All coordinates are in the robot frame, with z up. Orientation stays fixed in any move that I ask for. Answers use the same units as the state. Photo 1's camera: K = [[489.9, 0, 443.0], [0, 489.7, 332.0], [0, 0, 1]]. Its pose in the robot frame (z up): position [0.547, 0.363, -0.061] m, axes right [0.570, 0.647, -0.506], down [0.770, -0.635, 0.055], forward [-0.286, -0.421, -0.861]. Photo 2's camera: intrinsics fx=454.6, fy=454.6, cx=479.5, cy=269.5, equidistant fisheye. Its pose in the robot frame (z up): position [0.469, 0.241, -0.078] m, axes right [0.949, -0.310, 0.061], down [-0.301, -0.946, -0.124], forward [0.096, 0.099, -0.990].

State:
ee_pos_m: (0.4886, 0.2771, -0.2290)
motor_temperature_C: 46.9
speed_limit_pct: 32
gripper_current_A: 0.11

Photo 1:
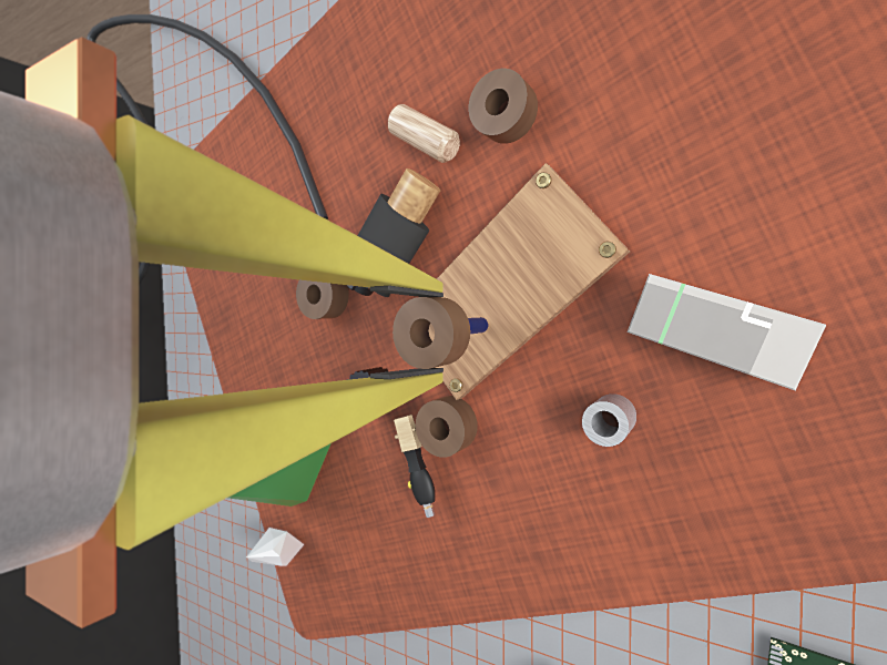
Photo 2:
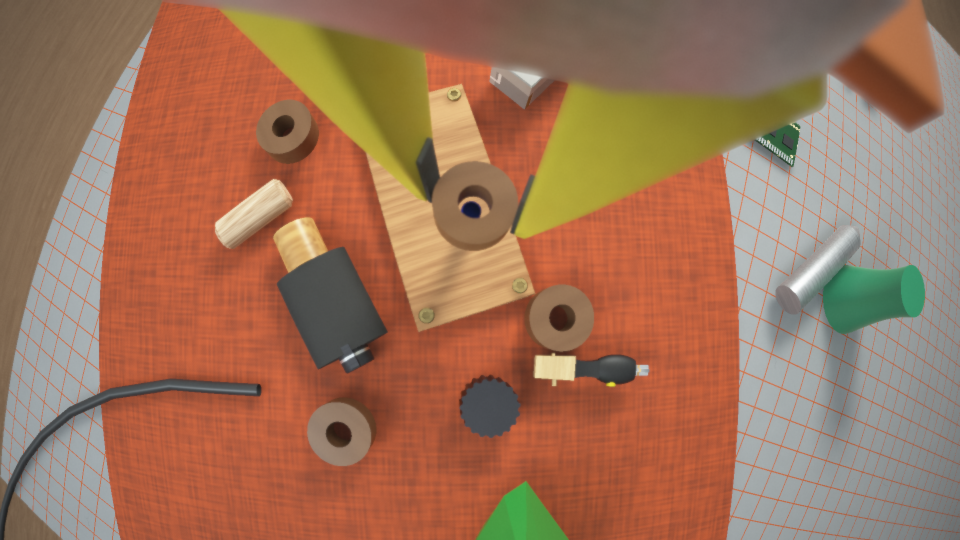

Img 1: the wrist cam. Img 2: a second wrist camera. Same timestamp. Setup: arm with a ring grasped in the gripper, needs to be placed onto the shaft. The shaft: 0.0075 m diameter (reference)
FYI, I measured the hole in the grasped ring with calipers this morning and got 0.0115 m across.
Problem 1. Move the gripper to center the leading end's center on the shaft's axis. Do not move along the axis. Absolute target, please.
(0.4885, 0.2787, -0.2290)
